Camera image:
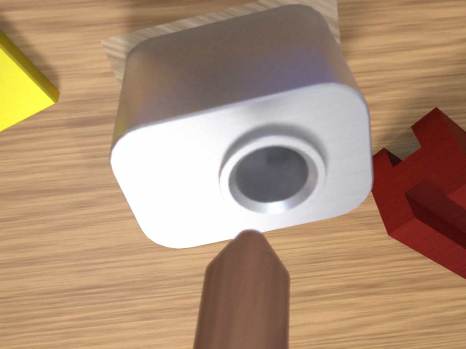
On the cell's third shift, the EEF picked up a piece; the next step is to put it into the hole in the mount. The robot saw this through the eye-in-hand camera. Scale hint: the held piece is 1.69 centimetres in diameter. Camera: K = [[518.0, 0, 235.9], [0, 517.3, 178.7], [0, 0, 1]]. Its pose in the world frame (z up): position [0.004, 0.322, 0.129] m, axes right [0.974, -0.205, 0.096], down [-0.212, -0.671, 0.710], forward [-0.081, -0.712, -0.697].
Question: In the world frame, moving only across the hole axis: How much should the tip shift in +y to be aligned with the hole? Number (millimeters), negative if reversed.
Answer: 1

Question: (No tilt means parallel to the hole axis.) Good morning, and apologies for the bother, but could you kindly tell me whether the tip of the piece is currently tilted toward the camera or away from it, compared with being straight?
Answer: Toward

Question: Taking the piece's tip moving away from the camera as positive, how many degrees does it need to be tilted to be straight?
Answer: 3°

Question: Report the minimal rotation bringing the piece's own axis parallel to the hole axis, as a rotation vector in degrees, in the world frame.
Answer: [-3, 10, -1]

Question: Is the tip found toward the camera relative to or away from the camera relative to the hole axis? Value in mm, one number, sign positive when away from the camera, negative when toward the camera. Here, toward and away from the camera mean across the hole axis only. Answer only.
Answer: 1

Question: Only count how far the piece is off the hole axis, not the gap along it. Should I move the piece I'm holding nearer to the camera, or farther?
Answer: I should move it nearer.

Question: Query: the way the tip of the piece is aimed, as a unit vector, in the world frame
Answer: [0.18, -0.04, -0.98]

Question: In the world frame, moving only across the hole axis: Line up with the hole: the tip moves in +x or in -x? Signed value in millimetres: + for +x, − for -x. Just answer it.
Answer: 7

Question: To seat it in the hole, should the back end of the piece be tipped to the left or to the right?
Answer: right

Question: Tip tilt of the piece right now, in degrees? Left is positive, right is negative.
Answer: -10°
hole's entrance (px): (273, 181)
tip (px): (250, 237)
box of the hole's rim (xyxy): [235, 151, 310, 208]
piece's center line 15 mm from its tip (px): (245, 299)
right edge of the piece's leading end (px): (264, 237)
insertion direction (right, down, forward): [-0.08, -0.65, 0.76]
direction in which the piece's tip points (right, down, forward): [0.09, -0.71, 0.70]
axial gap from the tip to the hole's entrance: 15 mm
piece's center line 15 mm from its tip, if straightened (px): (258, 295)
